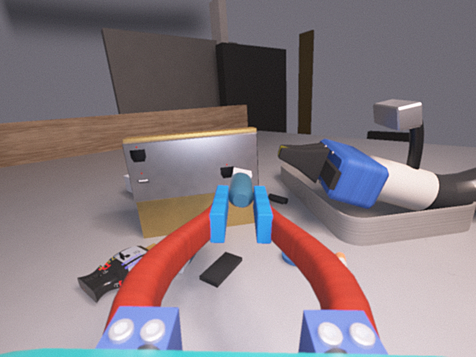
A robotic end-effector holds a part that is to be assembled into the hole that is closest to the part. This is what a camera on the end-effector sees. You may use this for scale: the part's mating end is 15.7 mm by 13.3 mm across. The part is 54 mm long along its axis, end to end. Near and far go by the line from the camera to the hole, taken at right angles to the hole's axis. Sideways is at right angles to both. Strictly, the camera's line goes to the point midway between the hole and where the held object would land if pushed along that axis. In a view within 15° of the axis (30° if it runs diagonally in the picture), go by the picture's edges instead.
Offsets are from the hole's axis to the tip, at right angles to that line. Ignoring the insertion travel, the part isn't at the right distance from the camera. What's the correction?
Move it farther from the camera.
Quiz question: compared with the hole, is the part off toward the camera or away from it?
Toward it
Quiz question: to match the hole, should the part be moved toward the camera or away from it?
Away from it
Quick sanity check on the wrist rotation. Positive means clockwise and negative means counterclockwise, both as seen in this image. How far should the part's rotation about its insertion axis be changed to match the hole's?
-15.4°
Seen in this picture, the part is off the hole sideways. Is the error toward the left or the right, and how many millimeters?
Toward the right, 10 mm
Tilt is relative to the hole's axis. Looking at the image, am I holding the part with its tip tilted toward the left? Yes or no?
No
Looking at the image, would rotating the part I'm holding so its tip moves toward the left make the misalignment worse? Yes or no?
No
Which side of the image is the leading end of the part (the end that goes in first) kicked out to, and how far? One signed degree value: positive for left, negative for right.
-9.8°
